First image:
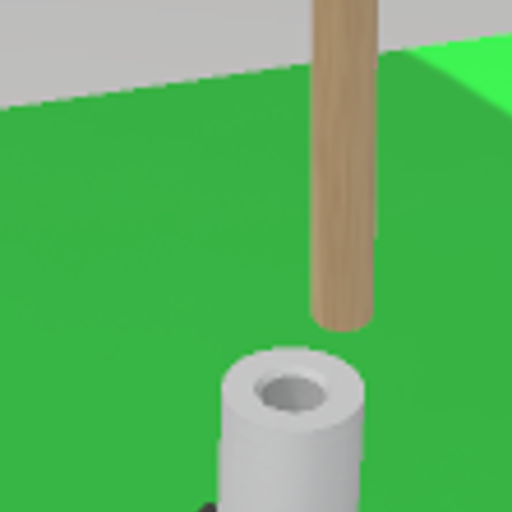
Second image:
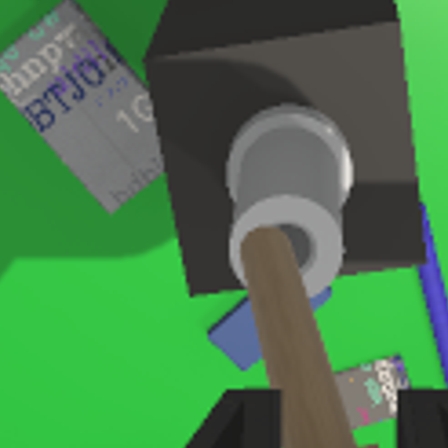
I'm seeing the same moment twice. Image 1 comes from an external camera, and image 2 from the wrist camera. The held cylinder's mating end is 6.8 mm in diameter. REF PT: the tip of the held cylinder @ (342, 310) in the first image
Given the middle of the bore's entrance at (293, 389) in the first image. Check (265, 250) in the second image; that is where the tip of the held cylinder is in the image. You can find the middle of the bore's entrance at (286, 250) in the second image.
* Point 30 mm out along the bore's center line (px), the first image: (304, 164)
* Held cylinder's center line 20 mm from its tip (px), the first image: (343, 172)
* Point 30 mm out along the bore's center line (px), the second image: (282, 342)
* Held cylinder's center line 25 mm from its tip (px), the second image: (285, 323)
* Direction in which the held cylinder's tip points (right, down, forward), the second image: [-0.10, -0.42, 0.90]
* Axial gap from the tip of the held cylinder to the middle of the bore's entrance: 11.1 mm
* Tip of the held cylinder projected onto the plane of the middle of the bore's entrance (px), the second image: (267, 221)
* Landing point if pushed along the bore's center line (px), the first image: (338, 392)
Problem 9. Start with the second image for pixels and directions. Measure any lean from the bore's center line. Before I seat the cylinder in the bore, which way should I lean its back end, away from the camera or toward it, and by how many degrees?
Away from the camera, by 2.5 degrees.
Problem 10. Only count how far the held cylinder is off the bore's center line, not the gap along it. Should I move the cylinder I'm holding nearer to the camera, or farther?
I should move it farther.
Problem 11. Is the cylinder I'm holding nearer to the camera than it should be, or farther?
It's nearer than it should be.
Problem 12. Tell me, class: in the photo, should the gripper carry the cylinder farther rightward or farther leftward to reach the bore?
It should carry it farther rightward.
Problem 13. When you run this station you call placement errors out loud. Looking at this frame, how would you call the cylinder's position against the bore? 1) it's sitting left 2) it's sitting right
1
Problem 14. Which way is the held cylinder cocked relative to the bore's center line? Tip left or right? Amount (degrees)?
6.8° left
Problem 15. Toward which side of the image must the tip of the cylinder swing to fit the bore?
Right
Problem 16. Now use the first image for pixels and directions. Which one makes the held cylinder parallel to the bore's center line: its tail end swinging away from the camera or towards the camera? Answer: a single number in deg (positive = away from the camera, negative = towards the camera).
6.9
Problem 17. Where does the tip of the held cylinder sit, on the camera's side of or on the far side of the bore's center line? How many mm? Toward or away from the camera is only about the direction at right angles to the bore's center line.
0.2 mm to the camera's side
